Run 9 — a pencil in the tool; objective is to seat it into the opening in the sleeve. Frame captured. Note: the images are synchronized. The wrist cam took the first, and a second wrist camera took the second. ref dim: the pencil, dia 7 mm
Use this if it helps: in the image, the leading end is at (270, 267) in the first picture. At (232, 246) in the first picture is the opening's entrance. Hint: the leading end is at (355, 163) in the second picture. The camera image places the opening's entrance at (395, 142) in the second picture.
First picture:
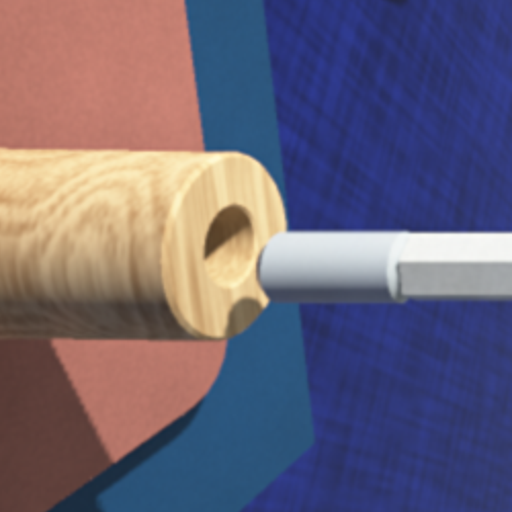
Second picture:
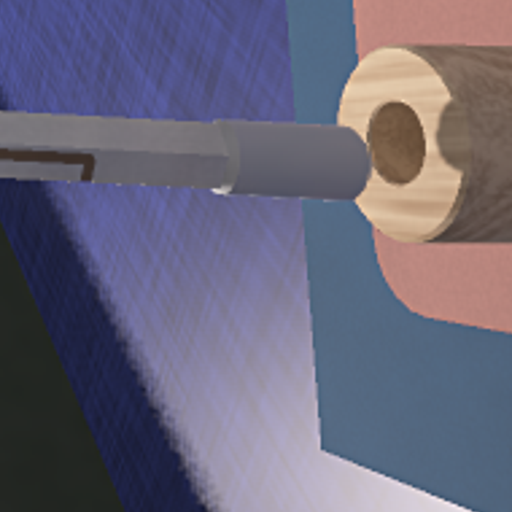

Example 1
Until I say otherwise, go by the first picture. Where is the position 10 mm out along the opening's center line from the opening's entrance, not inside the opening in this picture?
(332, 247)

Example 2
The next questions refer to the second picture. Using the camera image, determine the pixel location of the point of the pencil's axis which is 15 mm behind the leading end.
(197, 155)

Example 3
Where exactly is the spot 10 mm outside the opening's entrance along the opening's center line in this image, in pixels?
(291, 140)

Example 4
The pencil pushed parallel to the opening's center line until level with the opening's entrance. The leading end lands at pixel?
(407, 164)

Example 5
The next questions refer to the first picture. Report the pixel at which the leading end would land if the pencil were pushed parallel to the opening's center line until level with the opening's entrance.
(220, 266)

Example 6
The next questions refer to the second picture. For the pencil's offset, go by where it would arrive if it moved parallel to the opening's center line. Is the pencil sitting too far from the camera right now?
No

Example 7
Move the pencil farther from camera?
Yes

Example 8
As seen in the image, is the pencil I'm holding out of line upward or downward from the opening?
downward

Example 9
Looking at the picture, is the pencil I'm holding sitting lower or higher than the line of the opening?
lower

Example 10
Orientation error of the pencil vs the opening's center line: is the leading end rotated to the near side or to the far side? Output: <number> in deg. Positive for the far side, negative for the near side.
0

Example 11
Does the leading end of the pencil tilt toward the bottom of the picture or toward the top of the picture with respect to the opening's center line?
Down

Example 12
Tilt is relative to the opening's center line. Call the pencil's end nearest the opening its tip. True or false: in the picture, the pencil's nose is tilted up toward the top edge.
False

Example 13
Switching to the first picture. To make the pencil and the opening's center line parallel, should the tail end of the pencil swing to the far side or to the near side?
Near side

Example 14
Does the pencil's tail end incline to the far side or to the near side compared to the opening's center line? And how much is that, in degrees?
2° to the far side

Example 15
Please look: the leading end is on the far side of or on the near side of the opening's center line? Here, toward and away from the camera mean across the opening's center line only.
Near side

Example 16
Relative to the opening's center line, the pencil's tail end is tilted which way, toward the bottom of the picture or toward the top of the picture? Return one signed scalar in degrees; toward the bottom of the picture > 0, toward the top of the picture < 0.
-1
